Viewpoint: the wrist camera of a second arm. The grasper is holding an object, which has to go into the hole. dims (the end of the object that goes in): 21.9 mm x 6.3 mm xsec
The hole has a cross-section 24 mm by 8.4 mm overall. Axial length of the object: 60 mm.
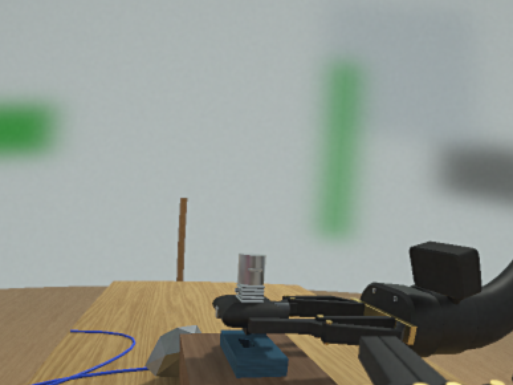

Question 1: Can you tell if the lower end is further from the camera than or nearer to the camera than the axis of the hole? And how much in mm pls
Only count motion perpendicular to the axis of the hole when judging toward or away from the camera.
Unclear from this view: somewhere between 5 mm nearer and 10 mm further. I'd look again from closer, or from another side.

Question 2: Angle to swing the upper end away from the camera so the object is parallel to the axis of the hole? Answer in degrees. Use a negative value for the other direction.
0

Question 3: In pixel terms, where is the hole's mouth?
(246, 342)

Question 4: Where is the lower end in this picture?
(246, 332)

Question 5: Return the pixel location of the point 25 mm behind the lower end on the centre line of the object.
(249, 300)

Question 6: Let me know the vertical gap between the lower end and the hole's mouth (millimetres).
8

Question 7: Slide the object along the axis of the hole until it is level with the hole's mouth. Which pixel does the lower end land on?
(246, 342)
